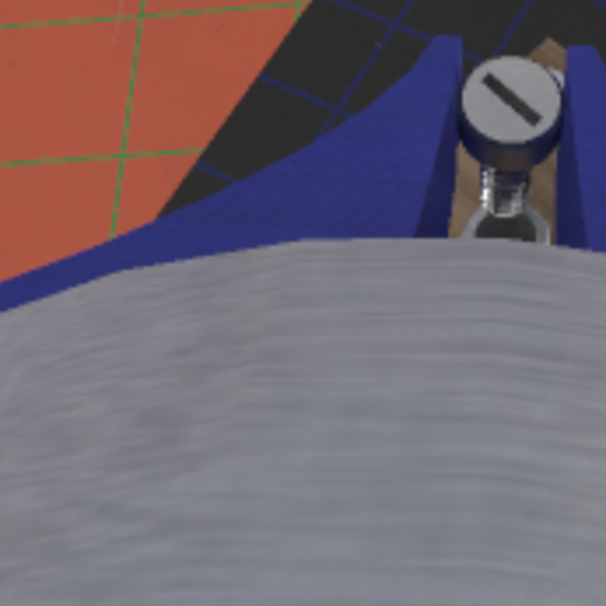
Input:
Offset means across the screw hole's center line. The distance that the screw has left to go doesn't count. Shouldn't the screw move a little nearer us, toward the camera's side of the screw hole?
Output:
Yes

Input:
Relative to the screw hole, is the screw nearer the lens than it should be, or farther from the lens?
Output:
Farther

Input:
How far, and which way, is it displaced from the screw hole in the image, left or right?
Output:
1 mm right

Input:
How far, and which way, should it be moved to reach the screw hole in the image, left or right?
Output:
1 mm left

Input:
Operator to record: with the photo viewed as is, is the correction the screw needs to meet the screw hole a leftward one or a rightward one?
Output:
Leftward

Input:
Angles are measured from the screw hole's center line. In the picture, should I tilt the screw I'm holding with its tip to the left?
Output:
No

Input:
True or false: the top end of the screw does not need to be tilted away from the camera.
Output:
False

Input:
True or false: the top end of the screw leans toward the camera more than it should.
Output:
True
